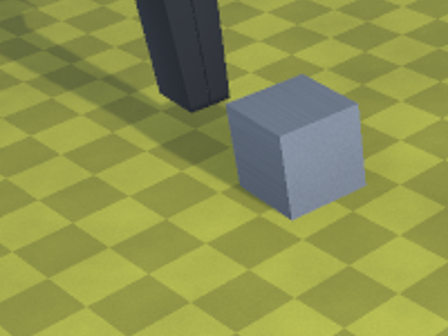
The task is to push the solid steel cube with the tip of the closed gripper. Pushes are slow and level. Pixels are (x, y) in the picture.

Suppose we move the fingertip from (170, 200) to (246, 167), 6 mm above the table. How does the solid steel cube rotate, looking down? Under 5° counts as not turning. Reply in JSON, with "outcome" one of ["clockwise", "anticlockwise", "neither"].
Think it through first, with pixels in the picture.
In the picture, it goes mostly right.
The center of mass is at (297, 145). Projected to the push's height, it's at (300, 169).
The push's line passes above the center of mass.
Pushing right, above the center of mass, turns it clockwise.
Answer: {"outcome": "clockwise"}
